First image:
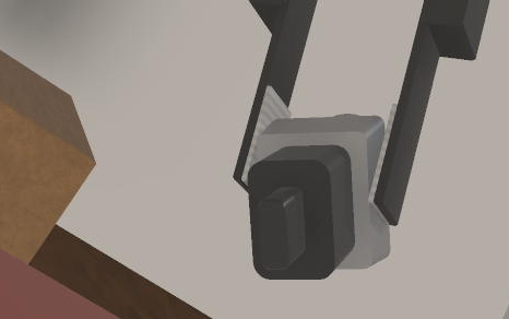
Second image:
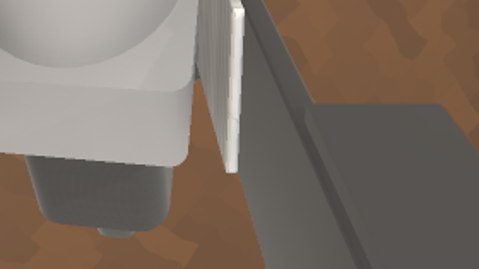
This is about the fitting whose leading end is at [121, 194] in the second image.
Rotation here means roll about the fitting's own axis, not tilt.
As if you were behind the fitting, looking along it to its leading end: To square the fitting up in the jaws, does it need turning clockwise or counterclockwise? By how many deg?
counterclockwise, 9 deg
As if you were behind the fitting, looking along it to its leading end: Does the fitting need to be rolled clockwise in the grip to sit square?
no
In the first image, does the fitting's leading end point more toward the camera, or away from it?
toward
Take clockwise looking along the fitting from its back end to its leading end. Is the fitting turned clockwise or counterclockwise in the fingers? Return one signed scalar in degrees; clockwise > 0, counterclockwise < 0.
9
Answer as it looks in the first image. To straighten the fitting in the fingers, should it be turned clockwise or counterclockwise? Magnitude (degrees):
clockwise, 9 deg
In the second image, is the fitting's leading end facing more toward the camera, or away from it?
away
